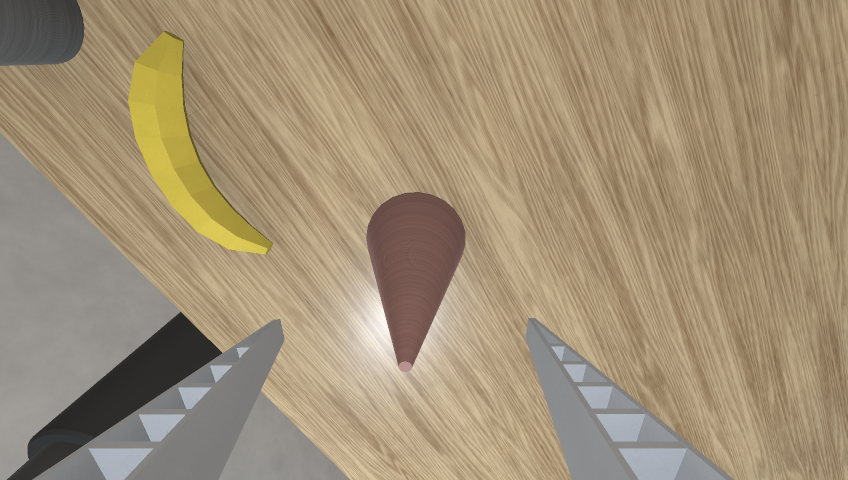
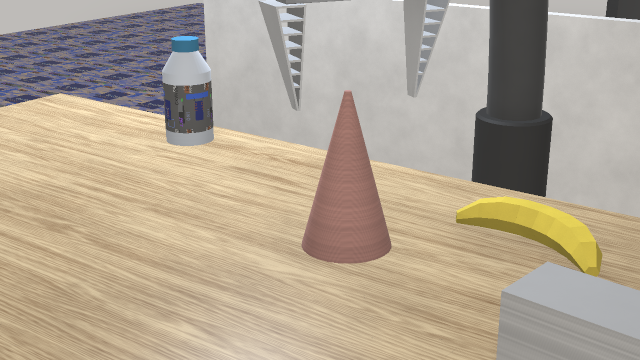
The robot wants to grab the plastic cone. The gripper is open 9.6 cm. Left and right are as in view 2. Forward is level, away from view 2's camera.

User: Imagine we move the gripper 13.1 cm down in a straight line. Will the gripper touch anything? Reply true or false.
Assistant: true
